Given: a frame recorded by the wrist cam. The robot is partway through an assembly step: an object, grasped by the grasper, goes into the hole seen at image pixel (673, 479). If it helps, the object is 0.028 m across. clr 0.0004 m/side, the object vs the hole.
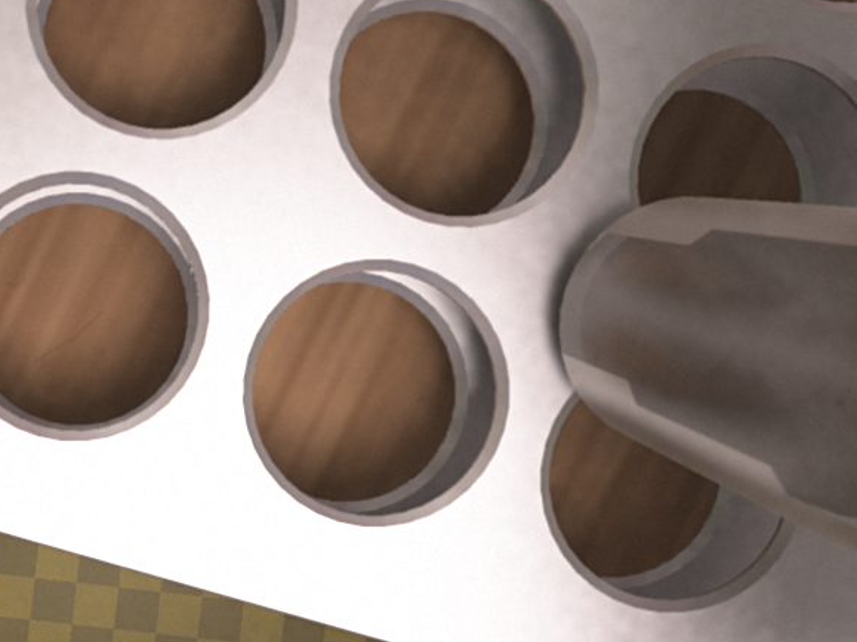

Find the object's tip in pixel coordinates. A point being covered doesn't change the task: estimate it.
(680, 322)
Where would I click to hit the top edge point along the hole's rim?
(680, 356)
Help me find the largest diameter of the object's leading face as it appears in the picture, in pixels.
229 px
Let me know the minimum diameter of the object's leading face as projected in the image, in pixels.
215 px
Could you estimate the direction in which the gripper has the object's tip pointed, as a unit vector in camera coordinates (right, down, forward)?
[-0.02, -0.17, 0.99]
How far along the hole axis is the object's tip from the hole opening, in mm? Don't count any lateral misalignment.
6.6 mm
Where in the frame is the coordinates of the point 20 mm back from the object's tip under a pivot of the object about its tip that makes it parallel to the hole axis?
(750, 315)
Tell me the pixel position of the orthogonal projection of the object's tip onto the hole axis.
(693, 482)
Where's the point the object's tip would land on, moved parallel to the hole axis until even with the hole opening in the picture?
(660, 324)
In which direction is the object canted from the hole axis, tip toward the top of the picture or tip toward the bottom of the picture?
up
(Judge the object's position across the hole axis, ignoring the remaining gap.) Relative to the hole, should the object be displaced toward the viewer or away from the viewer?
Away from the viewer
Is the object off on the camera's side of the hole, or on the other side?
the camera's side
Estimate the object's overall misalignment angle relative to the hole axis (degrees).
8 degrees
